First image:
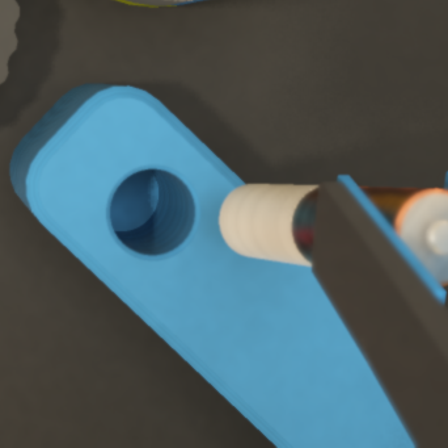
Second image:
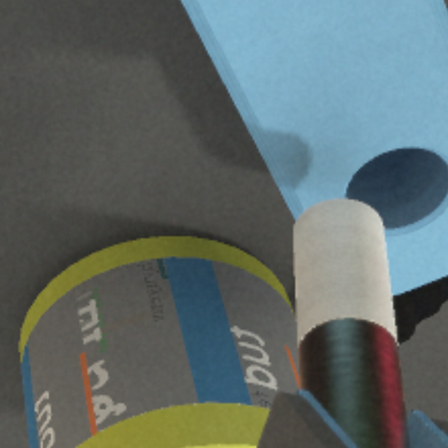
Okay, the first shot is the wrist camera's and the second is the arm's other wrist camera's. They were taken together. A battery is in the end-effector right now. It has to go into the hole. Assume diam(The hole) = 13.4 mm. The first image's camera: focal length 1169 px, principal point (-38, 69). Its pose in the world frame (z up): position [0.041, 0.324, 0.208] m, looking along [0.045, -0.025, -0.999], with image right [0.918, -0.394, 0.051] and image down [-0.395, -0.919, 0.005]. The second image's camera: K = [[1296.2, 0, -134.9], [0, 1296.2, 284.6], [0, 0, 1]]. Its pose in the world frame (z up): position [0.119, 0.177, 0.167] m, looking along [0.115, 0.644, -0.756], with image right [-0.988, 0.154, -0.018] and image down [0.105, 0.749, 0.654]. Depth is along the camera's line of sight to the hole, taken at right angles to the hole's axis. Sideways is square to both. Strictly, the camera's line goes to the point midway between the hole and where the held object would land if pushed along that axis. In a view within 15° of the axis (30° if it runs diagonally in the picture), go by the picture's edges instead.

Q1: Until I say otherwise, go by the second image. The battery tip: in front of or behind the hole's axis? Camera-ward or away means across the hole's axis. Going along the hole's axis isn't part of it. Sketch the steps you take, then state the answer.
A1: The second image: tip at (337, 229), hole at (399, 192)
The first image: tip at (251, 220), hole at (153, 212)
Let g be the gap along the axis, d the offset away from the second image's camera, and s the offset to the right in the second image
s ≈ -8.5 mm
In the second image it looks 1.1 mm out along the axis: 0.66 g + 0.75 d + 0.03 s = 1.1
In the first image it looks 12.6 mm out along the axis: 0.24 g - 0.94 d - 0.23 s = 12.6
Solving: g = 11.6 mm, d = -8.4 mm
So: in front

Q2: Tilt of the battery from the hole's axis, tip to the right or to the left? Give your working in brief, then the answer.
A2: Tip at (337, 229)
30 mm back along its center line: (352, 409)
If it were straight, that would be at (410, 406)
The difference has a component of 54.2 px to the left
At about 9.91 px/mm, that's 54.2 / 9.91 = 5.5 mm
Its rear end leans asin(5.5 / 30) = 11° that way, so its tip points to the right
So: right

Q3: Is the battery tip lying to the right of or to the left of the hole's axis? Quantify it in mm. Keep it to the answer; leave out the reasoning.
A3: 8.5 mm left

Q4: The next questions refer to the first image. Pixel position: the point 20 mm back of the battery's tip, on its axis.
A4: (323, 226)

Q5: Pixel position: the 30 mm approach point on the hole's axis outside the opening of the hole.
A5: (203, 242)

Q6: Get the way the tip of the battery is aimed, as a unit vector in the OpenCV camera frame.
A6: [-0.22, 0.08, 0.97]

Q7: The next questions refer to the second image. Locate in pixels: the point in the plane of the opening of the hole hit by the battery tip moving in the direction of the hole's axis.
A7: (315, 175)

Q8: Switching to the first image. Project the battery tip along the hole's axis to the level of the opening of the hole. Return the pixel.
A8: (229, 210)

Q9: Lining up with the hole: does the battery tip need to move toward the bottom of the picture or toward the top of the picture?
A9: down

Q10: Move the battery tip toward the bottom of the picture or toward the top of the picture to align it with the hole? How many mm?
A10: 5.7 mm down
